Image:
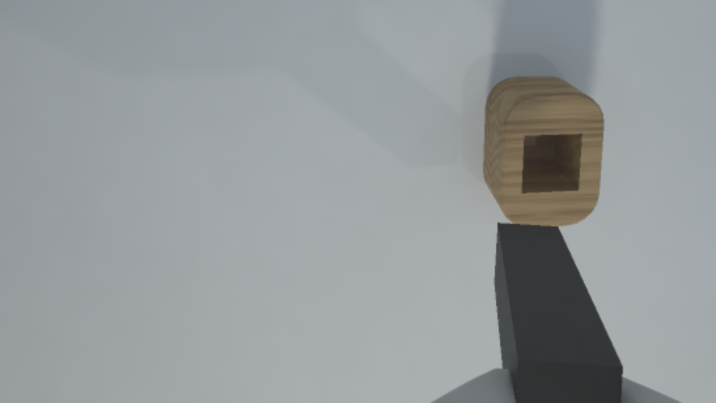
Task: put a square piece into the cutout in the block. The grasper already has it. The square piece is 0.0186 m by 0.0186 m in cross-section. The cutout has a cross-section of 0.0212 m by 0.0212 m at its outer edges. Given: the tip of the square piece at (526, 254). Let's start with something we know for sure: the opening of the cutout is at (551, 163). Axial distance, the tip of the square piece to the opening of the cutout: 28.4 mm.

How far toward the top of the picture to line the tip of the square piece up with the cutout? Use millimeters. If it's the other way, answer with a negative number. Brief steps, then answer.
Tip at (526, 254), cutout at (551, 163)
Gap along the axis ≈ 28.4 mm
Pushed straight in, it lands at (502, 214)
Its miss has a component of 47.5 px toward the bottom of the picture
Scale that way ≈ 2.69 px/mm
Offset = 47.5 / 2.69 = 17.7 mm
Answer: 17.7
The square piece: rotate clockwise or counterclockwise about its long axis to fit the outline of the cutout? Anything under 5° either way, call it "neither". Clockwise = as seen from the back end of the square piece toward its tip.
neither
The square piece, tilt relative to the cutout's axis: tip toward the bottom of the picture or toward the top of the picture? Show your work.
Tip at (526, 254)
50 mm back along its center line: (545, 330)
If it were straight, that would be at (588, 361)
The difference has a component of 31.4 px toward the top of the picture
At about 3.92 px/mm, that's 31.4 / 3.92 = 8.0 mm
Its back end leans asin(8.0 / 50) = 9° that way, so its tip points toward the bottom of the picture
Answer: Down
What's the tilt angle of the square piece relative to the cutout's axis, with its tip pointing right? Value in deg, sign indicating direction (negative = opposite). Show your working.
Tip at (526, 254)
50 mm back along its center line: (545, 330)
If it were straight, that would be at (588, 361)
The difference has a component of 42.1 px left
At about 4.18 px/mm, that's 42.1 / 4.18 = 10.1 mm
Its back end leans asin(10.1 / 50) = 12° that way, so its tip points right
Answer: 12
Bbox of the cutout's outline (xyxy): [521, 133, 582, 193]
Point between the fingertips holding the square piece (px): (557, 381)
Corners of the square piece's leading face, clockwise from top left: (497, 222), (558, 226), (554, 286), (494, 282)
